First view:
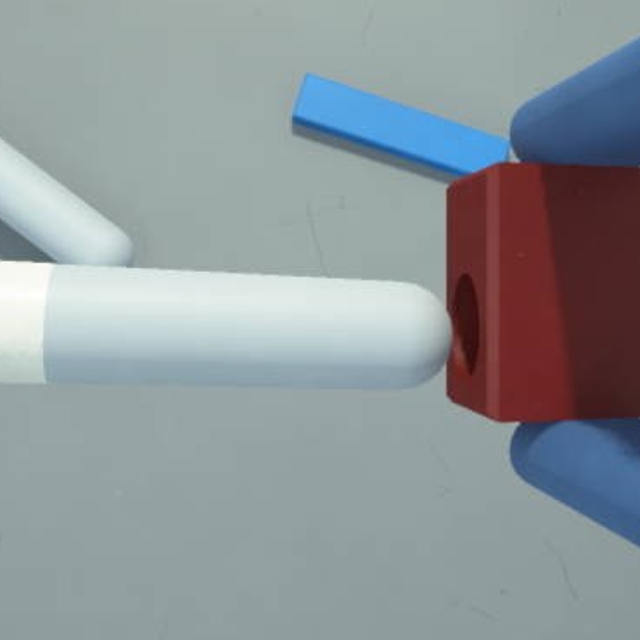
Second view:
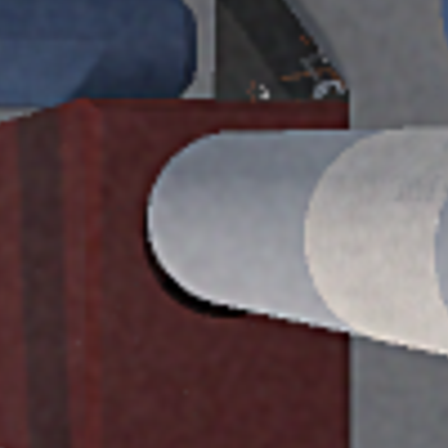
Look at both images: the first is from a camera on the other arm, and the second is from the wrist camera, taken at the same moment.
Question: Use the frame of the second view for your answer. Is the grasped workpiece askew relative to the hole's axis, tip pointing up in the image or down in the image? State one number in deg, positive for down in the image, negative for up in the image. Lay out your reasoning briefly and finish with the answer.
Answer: Tip at [212, 216]
50 mm back along its center line: [368, 232]
If it were straight, that would be at [368, 203]
The difference has a component of 28.0 px down in the image
At about 11.78 px/mm, that's 28.0 / 11.78 = 2.4 mm
Its tail end leans asin(2.4 / 50) = 3° that way, so its tip points up in the image
=> -3

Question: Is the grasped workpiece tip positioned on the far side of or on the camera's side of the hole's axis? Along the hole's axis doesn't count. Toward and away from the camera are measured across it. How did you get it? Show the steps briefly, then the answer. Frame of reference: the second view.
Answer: The second view: tip at [212, 216], hole at [225, 232]
The first view: tip at [450, 337], hole at [465, 327]
Let g be the gap along the axis, d the offset away from the second view's camera, and s the offset downward in the second view
s ≈ -1.8 mm
In the second view it looks -1.2 mm out along the axis: 0.27 g + 0.96 d + 0.01 s = -1.2
In the first view it looks 2.4 mm out along the axis: 0.97 g + 0.25 d + 0.01 s = 2.4
Solving: g = 3.0 mm, d = -2.1 mm
=> camera's side
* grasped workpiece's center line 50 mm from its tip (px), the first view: [123, 326]
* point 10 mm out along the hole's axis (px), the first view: [405, 327]
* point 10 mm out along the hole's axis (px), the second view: [252, 231]
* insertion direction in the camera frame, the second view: [-0.33, 0.00, 0.95]
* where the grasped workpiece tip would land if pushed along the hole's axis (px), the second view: [204, 216]
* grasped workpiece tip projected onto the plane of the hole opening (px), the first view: [468, 337]

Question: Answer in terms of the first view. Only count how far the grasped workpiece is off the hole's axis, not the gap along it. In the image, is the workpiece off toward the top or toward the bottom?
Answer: Bottom

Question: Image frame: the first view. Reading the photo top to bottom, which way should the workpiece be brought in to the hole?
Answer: Toward the top
